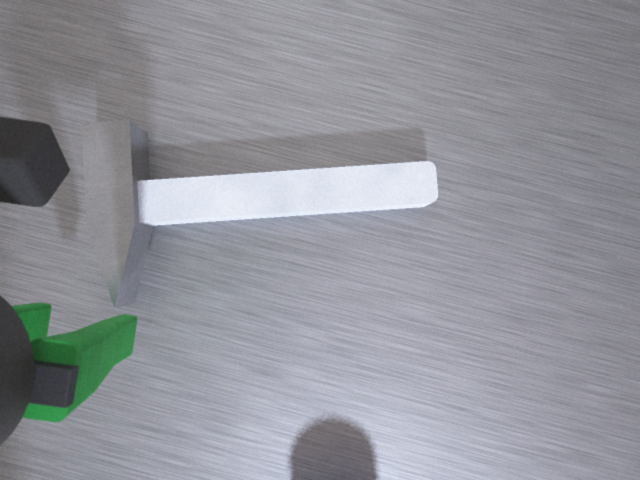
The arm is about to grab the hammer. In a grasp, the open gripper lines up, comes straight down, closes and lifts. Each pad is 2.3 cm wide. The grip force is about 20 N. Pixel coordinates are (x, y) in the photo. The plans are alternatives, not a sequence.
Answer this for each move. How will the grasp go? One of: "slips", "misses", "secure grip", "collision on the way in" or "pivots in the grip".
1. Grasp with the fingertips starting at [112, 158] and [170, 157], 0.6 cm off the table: collision on the way in
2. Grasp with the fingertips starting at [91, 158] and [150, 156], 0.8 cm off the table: secure grip
